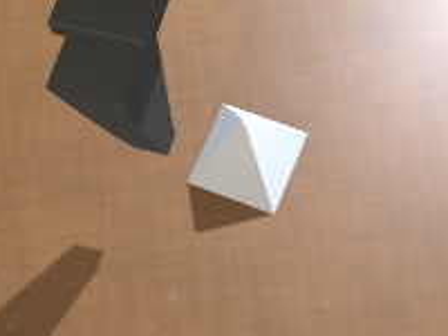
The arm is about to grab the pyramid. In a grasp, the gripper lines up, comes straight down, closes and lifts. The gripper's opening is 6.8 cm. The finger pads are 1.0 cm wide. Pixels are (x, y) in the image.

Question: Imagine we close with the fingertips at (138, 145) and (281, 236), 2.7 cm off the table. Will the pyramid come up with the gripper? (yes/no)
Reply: no
